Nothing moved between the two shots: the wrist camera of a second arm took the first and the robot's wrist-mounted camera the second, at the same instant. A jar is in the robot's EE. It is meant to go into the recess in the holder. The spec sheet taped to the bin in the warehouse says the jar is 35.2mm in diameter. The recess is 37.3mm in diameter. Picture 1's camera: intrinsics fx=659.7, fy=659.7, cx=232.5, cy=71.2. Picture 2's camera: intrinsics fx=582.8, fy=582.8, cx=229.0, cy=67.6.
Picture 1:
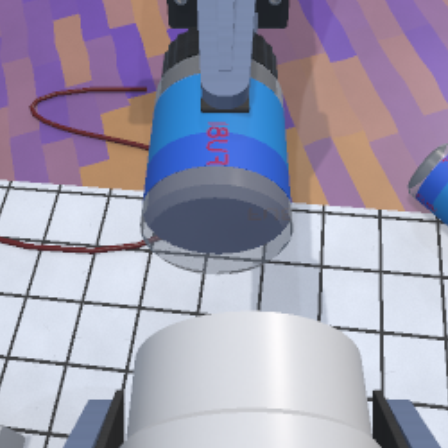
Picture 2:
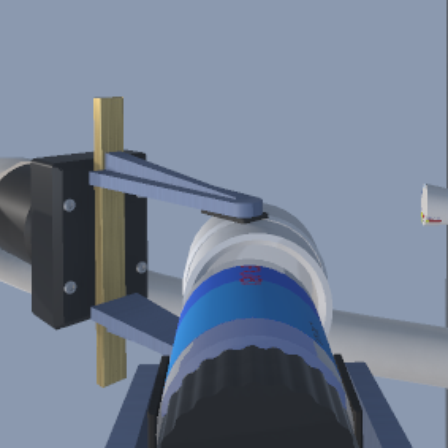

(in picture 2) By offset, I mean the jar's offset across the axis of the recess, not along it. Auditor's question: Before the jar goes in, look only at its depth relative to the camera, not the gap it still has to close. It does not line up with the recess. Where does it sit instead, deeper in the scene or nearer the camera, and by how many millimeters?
Nearer the camera, 7 mm
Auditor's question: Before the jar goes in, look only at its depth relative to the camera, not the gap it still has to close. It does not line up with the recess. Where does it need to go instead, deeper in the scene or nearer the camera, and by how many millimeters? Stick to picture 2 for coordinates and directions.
Deeper in the scene, 7 mm
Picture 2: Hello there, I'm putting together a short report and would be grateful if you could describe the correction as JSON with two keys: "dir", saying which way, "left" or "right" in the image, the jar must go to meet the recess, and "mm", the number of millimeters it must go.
{"dir": "right", "mm": 3}
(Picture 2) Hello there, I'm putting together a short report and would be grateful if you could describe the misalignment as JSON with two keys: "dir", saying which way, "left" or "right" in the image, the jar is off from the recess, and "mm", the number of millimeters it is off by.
{"dir": "left", "mm": 3}
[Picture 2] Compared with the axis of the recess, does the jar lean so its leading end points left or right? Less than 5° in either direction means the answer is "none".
none
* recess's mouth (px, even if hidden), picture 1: (247,365)
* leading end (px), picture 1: (216,238)
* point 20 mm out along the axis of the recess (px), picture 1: (246,275)
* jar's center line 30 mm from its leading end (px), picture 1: (218,139)
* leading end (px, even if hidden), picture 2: (248,325)
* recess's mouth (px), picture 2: (257,308)
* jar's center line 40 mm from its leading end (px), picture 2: (254,419)
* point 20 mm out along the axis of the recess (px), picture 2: (260,338)
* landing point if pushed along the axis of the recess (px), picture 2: (246,286)
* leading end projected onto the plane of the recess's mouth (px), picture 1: (213,358)
